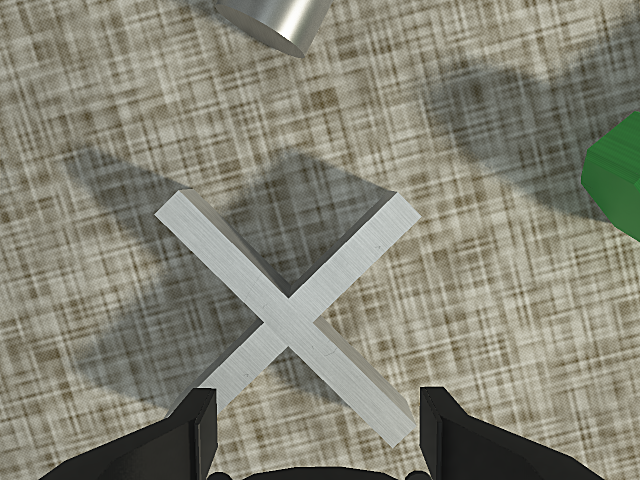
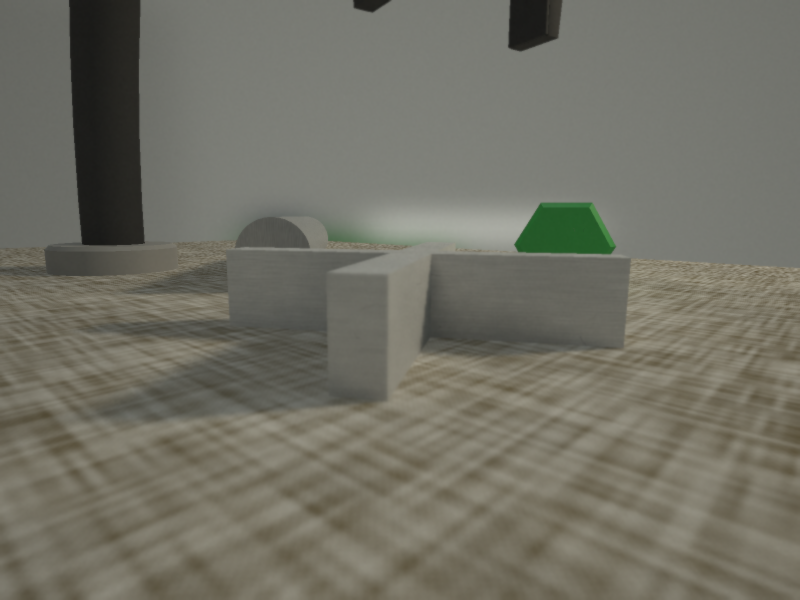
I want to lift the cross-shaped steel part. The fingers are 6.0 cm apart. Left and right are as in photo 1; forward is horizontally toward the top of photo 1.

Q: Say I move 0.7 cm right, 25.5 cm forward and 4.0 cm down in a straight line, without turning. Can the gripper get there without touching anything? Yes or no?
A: Yes
